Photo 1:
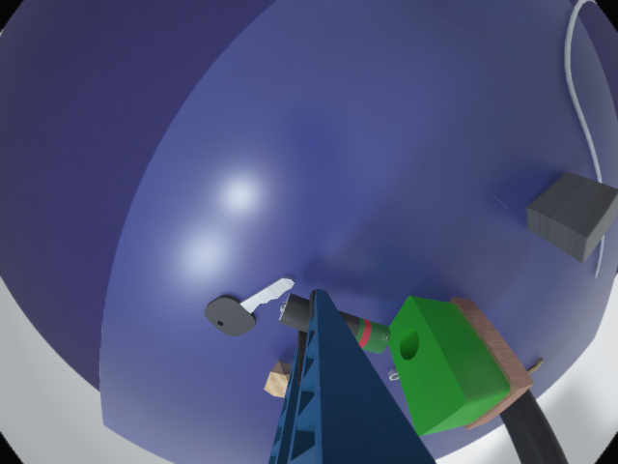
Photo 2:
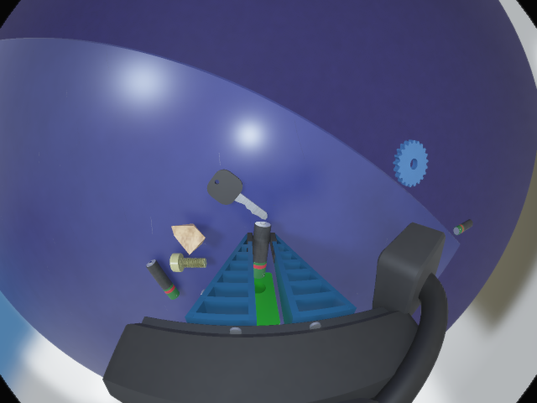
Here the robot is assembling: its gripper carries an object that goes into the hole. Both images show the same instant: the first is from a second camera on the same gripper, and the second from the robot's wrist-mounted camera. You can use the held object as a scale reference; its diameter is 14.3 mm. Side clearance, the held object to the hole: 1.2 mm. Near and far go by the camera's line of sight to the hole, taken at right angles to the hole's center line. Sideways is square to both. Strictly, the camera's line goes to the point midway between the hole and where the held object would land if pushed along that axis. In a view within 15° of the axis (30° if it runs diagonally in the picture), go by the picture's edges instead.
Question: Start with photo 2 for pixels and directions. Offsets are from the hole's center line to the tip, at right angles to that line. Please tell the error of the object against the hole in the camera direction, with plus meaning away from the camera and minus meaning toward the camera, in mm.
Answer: +1.5 mm
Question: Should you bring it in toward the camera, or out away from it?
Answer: In toward the camera
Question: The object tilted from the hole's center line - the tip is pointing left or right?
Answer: Left
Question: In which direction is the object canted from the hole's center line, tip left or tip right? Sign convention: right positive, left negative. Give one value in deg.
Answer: -4.6
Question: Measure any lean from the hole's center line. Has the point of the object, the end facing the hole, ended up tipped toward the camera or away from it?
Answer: Toward the camera
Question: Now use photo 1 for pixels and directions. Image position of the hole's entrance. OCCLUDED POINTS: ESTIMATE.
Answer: (408, 344)
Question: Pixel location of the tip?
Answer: (382, 339)
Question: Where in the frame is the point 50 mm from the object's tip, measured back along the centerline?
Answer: (284, 307)
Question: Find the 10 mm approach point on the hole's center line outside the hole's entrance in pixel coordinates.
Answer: (392, 343)
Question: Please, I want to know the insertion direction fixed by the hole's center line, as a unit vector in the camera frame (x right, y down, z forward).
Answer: [0.96, 0.26, 0.10]
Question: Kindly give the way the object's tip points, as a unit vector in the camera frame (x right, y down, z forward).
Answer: [0.93, 0.38, 0.03]
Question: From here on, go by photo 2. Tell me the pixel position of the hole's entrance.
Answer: (257, 287)
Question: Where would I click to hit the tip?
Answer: (257, 274)
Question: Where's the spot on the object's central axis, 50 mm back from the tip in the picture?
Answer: (262, 224)
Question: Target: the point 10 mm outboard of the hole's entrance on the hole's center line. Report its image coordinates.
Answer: (257, 280)
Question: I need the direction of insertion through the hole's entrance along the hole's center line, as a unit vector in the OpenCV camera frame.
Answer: [-0.04, 0.94, 0.33]
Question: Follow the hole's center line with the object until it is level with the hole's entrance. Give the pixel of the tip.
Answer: (257, 286)
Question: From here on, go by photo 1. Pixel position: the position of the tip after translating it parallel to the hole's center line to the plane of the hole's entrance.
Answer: (408, 342)
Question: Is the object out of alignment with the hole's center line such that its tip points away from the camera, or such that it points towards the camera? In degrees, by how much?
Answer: Towards, 0.8 degrees
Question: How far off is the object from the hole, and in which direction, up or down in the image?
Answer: 1.1 mm up
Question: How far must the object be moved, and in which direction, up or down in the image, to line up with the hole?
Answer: 1.1 mm down
